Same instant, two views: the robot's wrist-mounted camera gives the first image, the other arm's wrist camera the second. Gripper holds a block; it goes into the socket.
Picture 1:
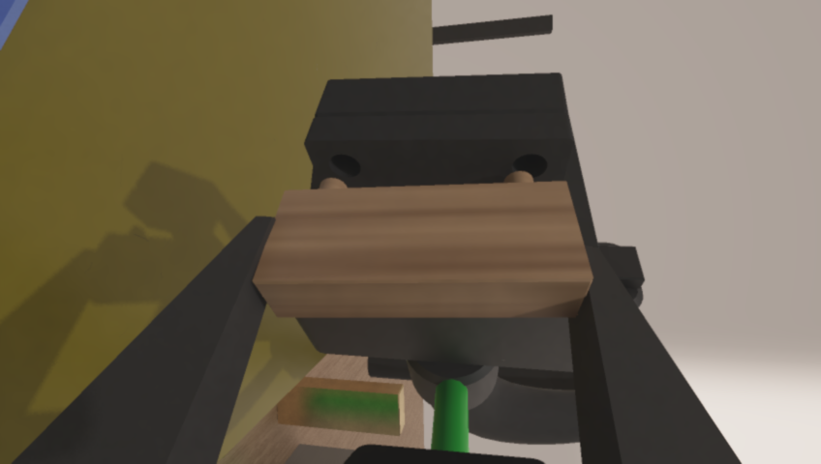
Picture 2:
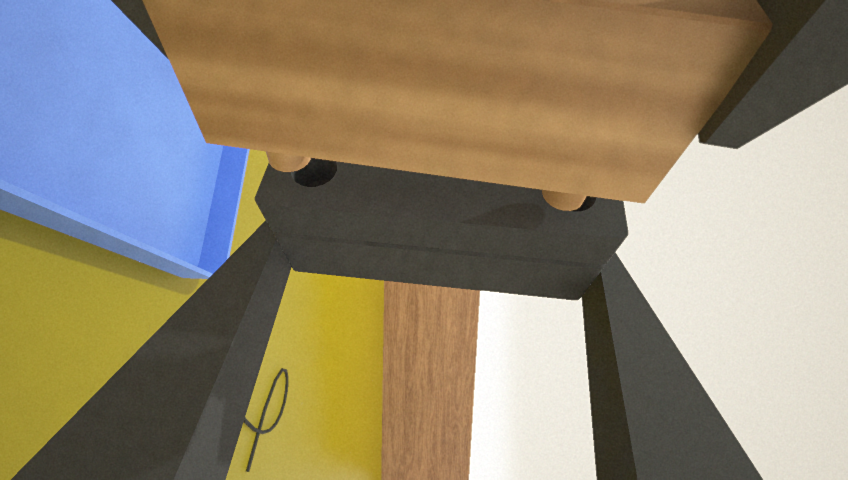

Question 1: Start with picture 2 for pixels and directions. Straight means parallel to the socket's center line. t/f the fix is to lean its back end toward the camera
true

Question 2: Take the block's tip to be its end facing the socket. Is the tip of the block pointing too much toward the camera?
Yes

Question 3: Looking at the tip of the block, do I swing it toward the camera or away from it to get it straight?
Away

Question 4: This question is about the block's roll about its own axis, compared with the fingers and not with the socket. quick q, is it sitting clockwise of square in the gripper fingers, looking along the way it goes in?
no

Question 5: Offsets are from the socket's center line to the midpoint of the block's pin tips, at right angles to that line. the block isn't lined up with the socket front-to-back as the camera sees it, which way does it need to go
back, away from the camera

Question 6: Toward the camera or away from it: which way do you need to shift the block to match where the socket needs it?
Away

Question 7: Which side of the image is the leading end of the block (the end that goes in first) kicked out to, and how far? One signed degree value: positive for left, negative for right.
4°

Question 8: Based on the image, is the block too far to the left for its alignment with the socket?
Yes

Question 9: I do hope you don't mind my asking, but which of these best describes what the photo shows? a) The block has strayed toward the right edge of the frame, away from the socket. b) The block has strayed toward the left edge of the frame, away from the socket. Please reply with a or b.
b

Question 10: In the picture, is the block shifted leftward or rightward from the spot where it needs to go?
It's shifted leftward.
